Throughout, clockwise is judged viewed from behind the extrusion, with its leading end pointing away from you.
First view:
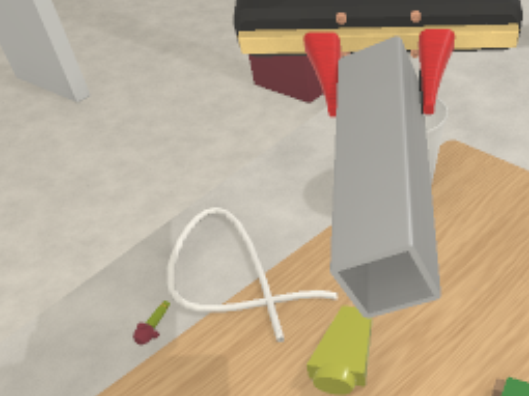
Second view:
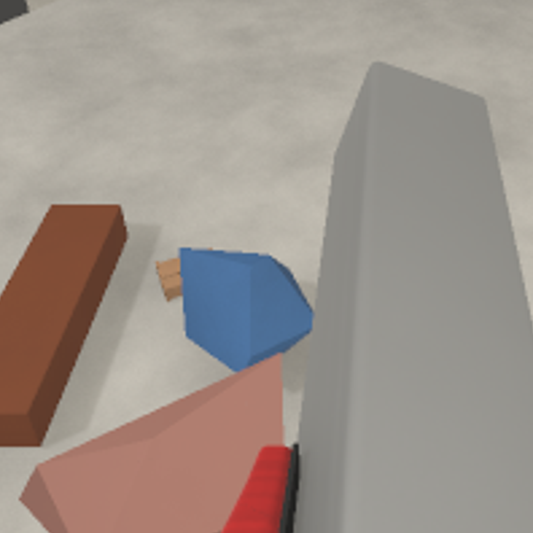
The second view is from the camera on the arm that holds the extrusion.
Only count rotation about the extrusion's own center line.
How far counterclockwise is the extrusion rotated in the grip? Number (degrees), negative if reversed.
-20.9
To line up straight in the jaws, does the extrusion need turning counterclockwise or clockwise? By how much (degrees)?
Counterclockwise, 20.9 deg
